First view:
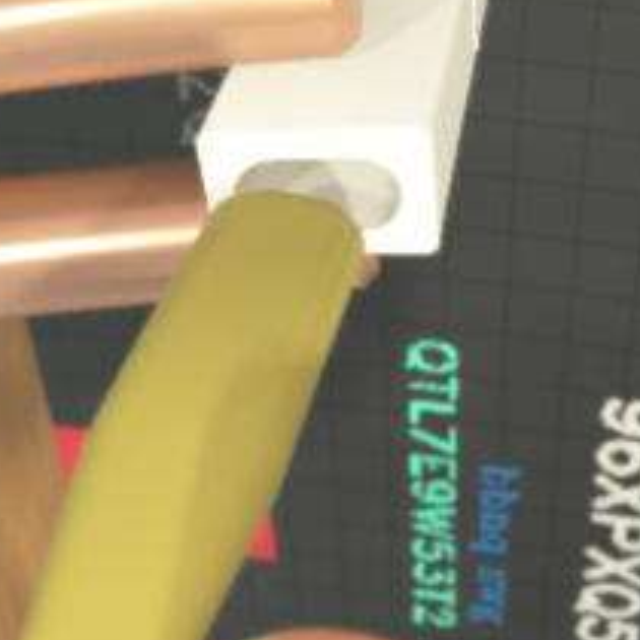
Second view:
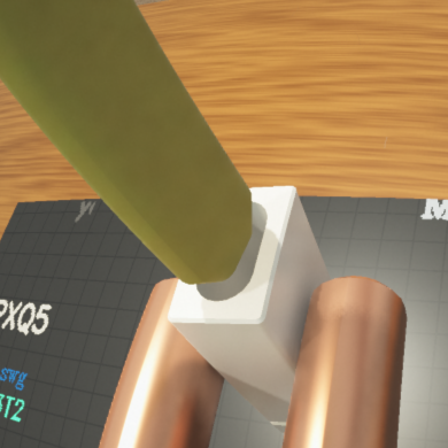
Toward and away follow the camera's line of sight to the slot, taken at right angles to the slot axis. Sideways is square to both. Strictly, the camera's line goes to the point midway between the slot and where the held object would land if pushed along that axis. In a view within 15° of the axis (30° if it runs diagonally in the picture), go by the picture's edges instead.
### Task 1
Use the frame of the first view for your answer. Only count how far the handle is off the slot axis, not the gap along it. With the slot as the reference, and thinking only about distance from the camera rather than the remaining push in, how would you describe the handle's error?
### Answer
Further from the camera than the target
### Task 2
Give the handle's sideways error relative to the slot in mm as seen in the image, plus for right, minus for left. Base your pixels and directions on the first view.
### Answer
-1.2 mm
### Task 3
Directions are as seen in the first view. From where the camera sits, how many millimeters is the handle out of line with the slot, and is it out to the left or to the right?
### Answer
1.2 mm, to the left
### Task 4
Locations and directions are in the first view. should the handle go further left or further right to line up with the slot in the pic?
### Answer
further right
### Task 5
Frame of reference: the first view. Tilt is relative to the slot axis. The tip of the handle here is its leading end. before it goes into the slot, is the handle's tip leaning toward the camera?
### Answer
no
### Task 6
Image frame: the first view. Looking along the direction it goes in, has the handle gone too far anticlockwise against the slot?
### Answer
No
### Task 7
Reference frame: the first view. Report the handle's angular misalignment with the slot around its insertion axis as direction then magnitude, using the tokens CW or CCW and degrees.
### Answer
CW 13
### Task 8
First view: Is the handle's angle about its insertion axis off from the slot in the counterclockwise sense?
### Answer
No.
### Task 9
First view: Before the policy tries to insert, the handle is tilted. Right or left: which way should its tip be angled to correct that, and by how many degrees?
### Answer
Left, 4 degrees
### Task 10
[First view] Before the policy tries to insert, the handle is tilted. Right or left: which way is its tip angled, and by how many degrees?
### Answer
Right, 4 degrees
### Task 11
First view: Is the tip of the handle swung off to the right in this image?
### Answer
Yes.
